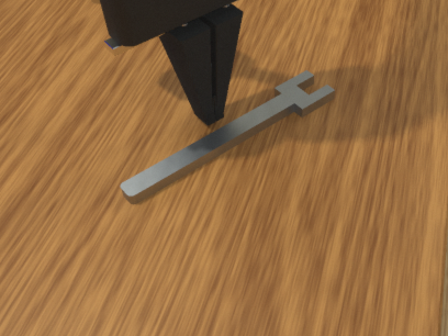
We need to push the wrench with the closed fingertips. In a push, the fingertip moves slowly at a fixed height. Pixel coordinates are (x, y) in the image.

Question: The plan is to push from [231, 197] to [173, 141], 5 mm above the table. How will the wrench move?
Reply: It slides, and turns clockwise by about 25° (seen from above).
